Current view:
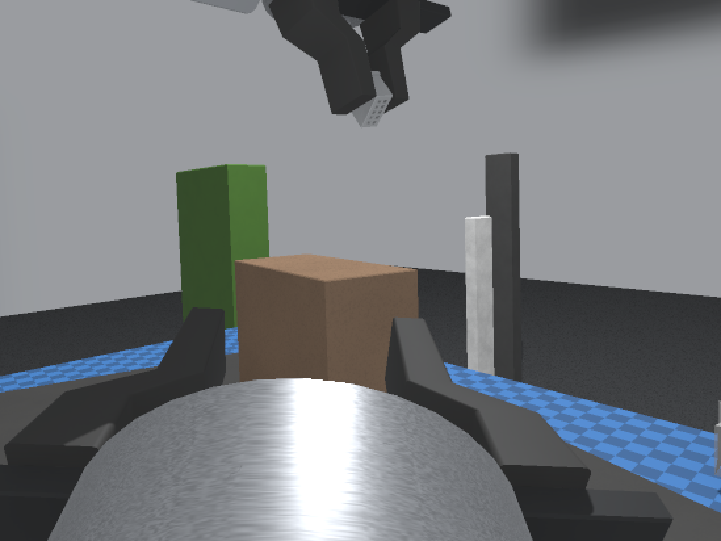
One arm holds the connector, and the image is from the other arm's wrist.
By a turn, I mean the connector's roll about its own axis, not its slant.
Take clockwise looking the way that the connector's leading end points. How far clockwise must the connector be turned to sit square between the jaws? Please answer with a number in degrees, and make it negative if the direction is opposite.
-10

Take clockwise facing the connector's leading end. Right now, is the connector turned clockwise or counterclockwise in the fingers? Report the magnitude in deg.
counterclockwise, 10 deg

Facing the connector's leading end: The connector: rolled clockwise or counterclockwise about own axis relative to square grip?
counterclockwise
